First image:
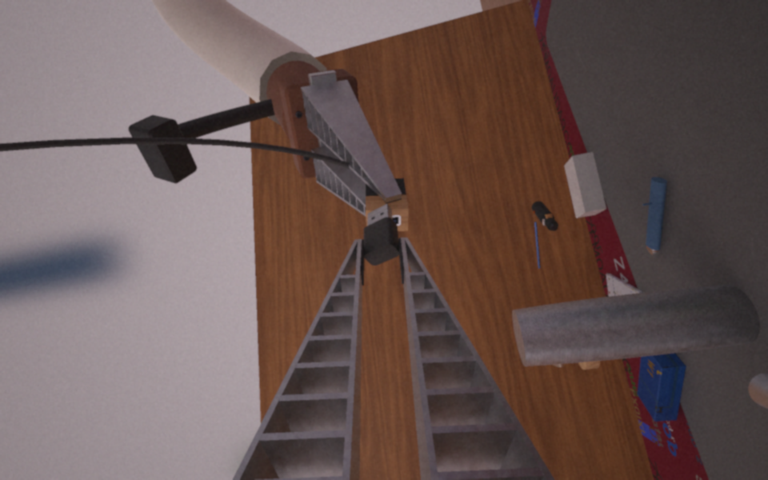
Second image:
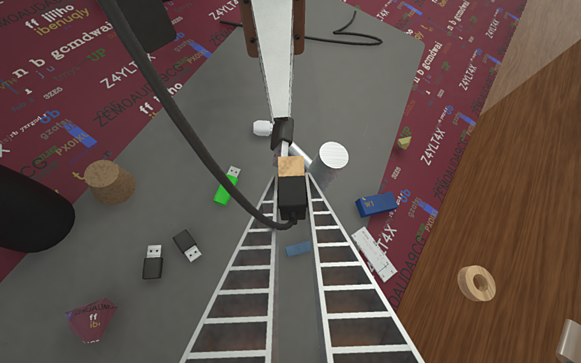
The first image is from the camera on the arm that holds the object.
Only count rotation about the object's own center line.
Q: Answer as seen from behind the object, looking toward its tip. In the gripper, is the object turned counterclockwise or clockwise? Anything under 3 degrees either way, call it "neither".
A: Counterclockwise
